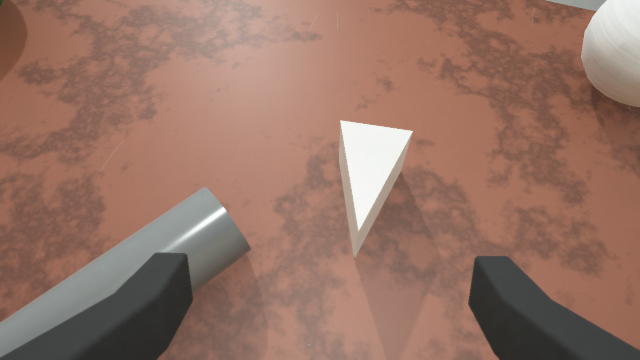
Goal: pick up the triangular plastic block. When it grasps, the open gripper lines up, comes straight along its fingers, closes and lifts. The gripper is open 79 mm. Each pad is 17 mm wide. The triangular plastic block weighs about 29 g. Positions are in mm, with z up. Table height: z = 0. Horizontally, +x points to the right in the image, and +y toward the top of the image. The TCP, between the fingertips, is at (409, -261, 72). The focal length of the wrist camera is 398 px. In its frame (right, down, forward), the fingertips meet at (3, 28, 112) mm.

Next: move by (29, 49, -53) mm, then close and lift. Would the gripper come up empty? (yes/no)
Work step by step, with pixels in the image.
Open fingertips: (304, 205) and (477, 207)
Their height above the table: 19 mm
Way in: clear.
The fingers overlap it by 24 mm from their tips.
Width at the pads: 13 mm
Once gripped, the pads press on it about 15° from head-on.
Weight: about 29 g
Center of mass: (367, 177)
The pads can hold that.
Answer: no

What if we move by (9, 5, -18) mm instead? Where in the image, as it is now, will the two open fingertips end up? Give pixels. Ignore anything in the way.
(237, 278) and (479, 281)

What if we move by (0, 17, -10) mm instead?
(207, 237) and (451, 239)

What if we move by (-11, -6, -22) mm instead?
(175, 317) and (420, 320)

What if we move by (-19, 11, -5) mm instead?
(139, 248) and (397, 251)

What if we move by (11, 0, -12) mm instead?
(236, 289) and (494, 293)

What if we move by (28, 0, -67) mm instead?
(302, 324) and (489, 326)

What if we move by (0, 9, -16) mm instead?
(209, 266) and (450, 269)
